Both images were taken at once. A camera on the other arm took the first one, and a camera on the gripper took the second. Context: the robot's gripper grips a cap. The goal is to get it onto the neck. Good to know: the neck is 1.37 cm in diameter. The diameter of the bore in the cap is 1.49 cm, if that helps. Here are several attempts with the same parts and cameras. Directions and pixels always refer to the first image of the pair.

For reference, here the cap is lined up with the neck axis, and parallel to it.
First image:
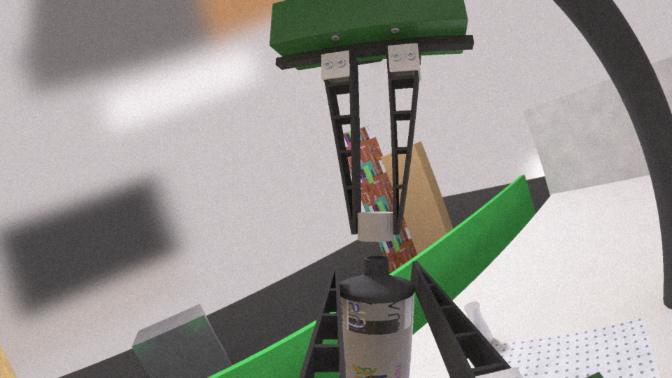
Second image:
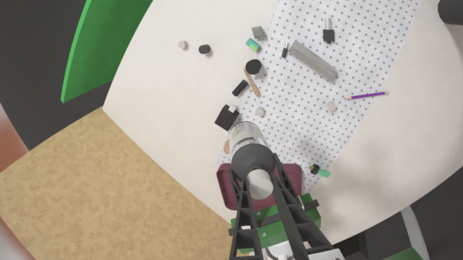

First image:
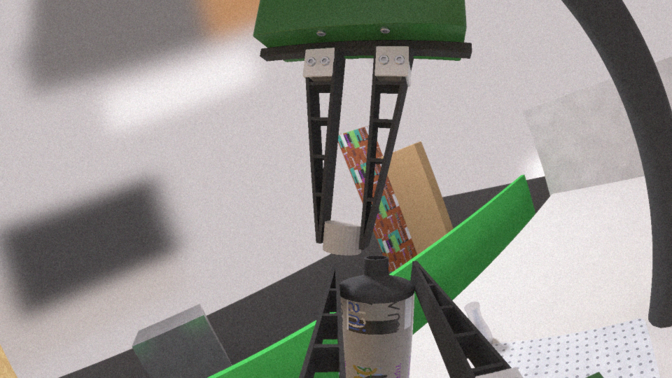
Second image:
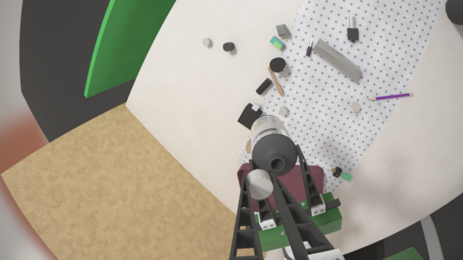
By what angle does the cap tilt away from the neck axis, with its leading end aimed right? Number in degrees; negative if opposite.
-6
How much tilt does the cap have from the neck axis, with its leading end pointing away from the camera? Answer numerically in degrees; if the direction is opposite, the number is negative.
+3
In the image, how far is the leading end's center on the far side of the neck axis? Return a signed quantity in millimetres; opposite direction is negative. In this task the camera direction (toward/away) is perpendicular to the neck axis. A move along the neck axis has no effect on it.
-7.5
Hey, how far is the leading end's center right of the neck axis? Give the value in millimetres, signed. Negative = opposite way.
-18.7
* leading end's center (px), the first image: [341, 250]

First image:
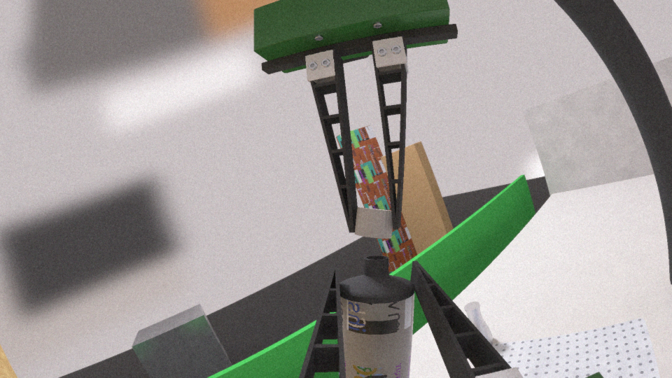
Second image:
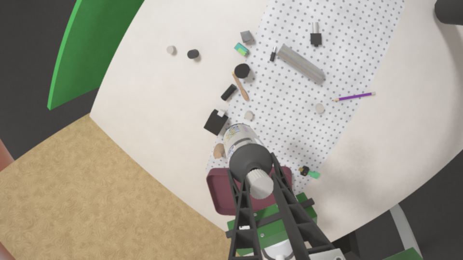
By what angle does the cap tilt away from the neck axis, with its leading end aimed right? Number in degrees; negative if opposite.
-7
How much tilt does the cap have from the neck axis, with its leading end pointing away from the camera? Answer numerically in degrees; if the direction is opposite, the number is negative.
-1
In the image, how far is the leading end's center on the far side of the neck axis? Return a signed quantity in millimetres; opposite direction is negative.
+0.2
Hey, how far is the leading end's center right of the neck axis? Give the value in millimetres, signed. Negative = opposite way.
-1.9
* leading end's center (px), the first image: [372, 235]

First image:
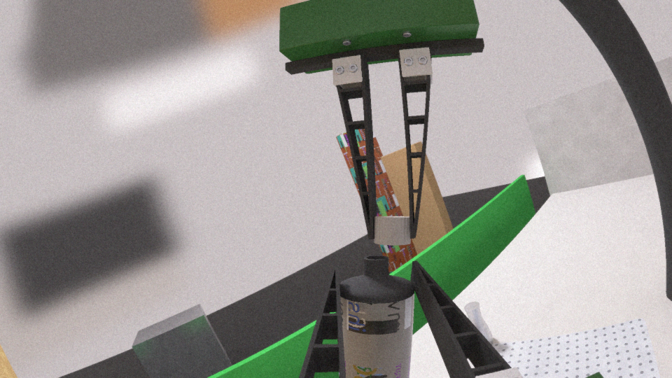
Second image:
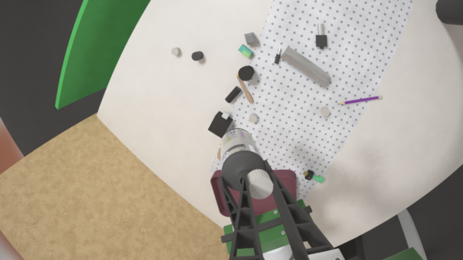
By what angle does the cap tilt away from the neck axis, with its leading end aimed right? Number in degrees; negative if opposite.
-2
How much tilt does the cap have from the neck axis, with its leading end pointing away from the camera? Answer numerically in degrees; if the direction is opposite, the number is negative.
-1
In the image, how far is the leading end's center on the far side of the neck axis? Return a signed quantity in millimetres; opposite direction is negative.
+3.4
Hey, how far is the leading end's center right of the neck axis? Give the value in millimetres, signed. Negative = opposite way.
+8.9
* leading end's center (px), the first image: [392, 243]
